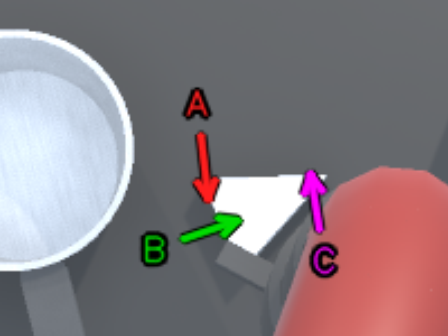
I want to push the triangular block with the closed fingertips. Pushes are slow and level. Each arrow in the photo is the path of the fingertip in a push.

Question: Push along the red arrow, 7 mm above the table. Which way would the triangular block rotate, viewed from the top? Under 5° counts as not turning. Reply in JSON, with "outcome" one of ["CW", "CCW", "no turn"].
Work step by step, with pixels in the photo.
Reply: The push goes from (201, 135) to (208, 199).
In the photo, it goes mostly down.
The center of mass is at (257, 208).
The push's line passes left of the center of mass.
Pushing down, left of the center of mass, turns it counterclockwise.
Answer: {"outcome": "CCW"}
